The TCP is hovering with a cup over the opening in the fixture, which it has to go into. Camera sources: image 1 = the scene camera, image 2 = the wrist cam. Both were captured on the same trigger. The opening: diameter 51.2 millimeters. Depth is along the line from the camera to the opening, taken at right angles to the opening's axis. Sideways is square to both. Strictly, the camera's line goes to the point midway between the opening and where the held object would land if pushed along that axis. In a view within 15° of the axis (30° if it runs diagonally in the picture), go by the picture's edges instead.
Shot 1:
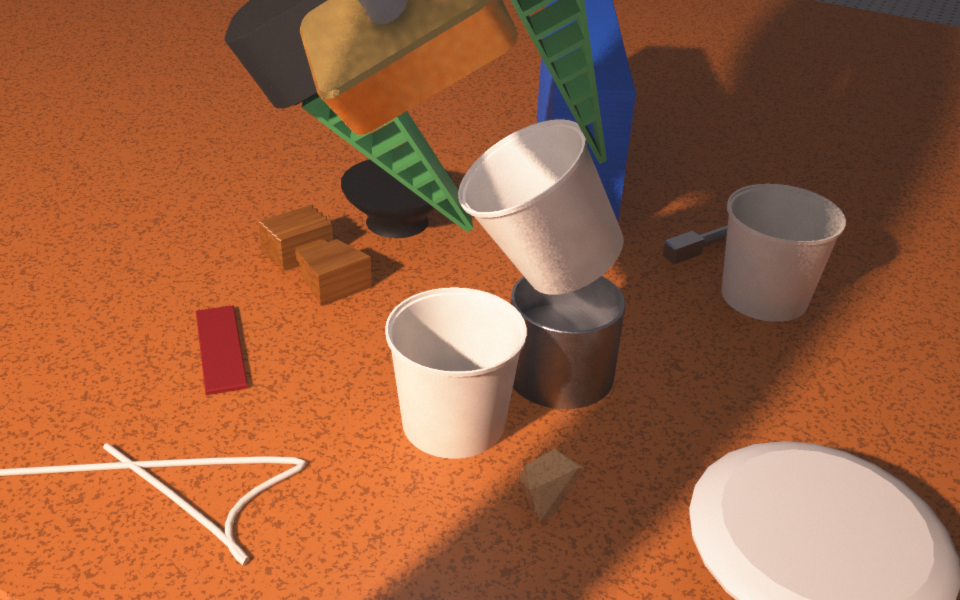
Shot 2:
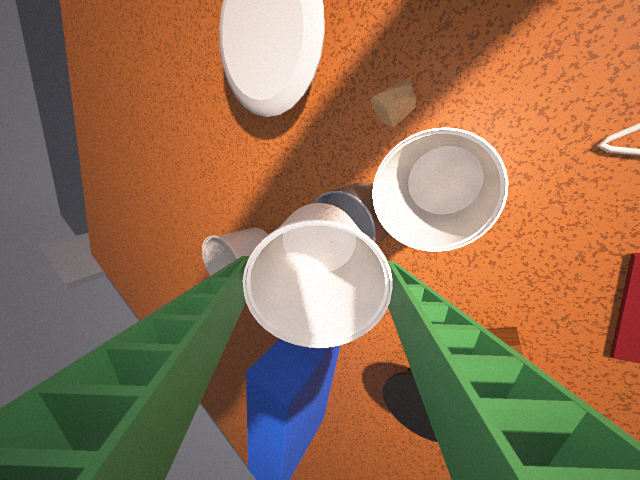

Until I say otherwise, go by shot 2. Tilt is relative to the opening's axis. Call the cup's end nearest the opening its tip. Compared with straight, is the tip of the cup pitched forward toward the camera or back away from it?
The tip is pitched back away from the camera.

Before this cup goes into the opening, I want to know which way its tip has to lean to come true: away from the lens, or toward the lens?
Toward the lens

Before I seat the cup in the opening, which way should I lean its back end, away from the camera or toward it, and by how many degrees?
Away from the camera, by 25 degrees.

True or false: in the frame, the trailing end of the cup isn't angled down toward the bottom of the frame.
False

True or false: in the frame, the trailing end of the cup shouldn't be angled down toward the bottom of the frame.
True

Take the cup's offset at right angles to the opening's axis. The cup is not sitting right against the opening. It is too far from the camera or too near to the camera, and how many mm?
Too far from the camera, by 1.4 mm.

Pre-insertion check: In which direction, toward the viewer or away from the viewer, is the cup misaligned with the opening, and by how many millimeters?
Away from the viewer, 1.4 mm
